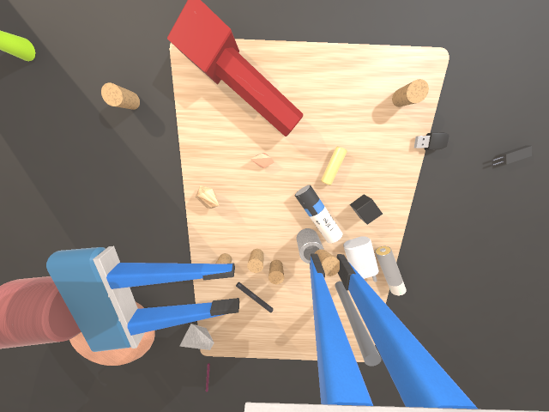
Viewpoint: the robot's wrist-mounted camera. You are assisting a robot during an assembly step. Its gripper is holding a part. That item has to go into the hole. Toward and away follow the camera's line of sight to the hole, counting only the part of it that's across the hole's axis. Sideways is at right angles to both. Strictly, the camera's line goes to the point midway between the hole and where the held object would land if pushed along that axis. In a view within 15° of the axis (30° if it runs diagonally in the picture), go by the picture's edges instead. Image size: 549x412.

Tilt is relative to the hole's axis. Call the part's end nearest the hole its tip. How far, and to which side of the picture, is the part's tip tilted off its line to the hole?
12° to the left
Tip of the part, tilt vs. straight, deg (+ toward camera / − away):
-8°
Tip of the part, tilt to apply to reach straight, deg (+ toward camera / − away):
8°
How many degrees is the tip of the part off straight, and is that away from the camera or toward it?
8°, away from the camera
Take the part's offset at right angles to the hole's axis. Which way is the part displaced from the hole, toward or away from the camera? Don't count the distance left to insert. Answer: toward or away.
away
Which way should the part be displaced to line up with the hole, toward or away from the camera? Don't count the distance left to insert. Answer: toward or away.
toward
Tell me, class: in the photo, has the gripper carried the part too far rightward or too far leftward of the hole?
It has carried it too far rightward.
